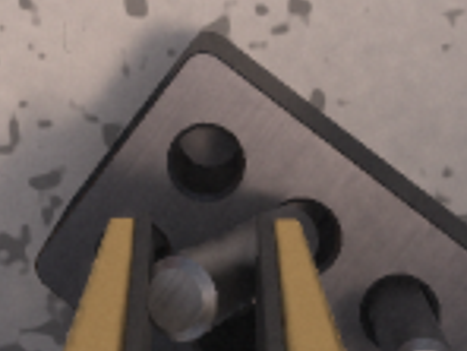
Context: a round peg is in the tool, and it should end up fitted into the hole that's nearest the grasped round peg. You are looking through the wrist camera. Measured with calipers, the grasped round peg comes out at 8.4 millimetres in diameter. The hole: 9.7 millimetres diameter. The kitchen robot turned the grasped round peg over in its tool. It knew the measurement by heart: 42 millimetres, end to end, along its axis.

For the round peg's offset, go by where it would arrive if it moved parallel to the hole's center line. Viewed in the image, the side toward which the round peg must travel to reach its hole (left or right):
Right

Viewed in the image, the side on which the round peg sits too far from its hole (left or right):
Left

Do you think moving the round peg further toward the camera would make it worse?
Yes

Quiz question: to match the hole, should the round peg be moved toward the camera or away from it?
Away from it

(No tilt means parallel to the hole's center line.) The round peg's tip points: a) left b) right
b

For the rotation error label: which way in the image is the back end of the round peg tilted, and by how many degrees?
Left, 17°

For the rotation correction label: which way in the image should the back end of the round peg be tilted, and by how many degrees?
Right, 17°

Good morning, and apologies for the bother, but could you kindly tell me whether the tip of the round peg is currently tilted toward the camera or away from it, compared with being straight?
Away
